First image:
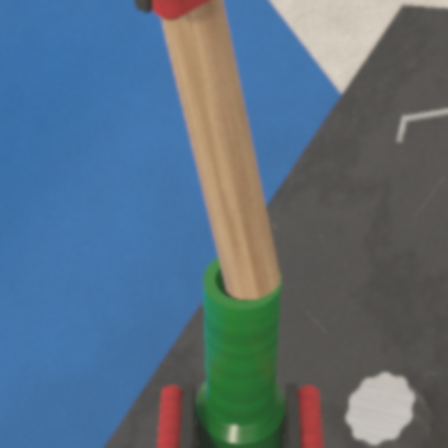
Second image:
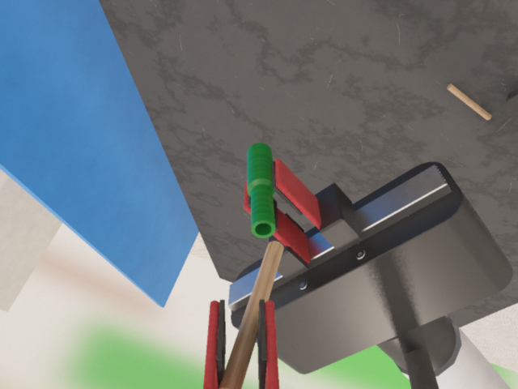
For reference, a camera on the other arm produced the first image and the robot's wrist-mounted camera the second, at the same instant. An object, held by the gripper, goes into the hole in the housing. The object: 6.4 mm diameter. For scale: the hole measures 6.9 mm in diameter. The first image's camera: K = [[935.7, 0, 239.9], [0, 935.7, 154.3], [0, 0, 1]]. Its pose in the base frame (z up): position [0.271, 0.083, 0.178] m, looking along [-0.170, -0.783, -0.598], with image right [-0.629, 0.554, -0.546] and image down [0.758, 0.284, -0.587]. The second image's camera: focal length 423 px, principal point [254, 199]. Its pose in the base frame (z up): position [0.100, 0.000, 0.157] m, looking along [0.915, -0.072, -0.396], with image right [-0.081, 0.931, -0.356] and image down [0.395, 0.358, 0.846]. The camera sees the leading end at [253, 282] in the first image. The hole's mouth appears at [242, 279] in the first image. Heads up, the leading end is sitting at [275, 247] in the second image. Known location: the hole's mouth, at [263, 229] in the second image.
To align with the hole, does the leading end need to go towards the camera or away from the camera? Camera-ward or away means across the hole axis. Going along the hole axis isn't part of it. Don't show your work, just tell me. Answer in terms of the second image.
towards

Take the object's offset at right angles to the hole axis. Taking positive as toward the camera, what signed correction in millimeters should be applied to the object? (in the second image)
+4.2 mm

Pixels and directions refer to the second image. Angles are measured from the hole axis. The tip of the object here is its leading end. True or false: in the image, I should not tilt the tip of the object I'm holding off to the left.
False

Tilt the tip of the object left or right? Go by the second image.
Left

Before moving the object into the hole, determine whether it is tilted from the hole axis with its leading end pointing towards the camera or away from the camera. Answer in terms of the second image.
away

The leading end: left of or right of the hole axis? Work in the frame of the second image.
right

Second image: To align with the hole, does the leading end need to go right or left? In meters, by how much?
left, 0.0046 m
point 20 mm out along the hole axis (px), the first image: [243, 158]
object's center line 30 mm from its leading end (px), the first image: [200, 46]
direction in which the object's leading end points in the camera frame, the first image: [0.18, 0.86, 0.48]
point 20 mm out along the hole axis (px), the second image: [265, 265]
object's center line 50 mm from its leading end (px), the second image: [241, 354]
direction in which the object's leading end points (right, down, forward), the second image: [0.26, -0.58, 0.77]
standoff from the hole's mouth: 0.0063 m
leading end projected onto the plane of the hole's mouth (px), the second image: [275, 236]
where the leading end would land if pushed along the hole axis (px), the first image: [252, 317]
